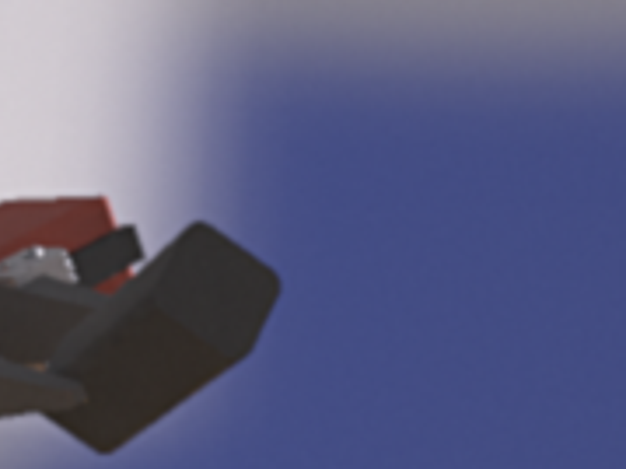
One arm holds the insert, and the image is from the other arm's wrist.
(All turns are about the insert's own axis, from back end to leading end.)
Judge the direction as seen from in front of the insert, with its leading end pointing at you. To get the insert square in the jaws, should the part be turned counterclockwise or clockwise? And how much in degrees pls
26° clockwise
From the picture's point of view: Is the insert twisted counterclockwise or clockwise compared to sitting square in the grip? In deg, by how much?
26° counterclockwise
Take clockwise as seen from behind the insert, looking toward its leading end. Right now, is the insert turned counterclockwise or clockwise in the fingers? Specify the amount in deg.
26° clockwise
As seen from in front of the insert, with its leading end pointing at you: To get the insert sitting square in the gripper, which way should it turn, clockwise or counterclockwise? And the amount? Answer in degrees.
26° clockwise
